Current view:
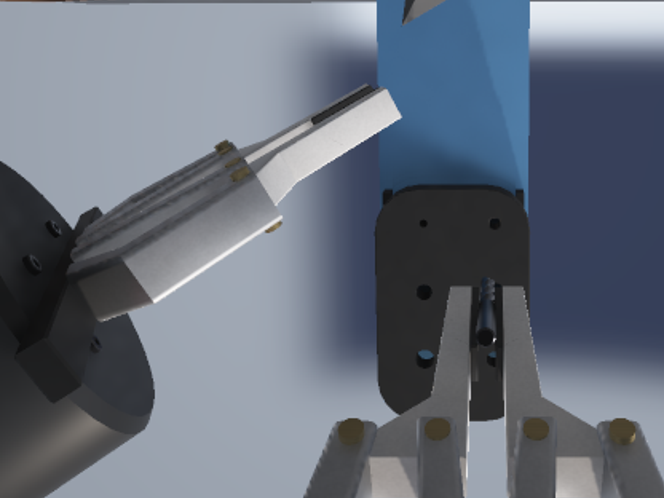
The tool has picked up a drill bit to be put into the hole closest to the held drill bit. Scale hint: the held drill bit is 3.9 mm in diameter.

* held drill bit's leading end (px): [488, 281]
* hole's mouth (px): [494, 223]
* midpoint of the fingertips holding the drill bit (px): [486, 303]
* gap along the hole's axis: 66 mm
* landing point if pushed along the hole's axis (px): [487, 219]
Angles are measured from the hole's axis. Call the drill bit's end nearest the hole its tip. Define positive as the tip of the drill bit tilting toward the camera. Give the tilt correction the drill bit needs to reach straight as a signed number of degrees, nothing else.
10
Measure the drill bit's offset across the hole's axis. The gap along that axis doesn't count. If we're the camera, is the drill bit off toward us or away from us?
toward us
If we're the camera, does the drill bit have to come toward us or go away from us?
away from us
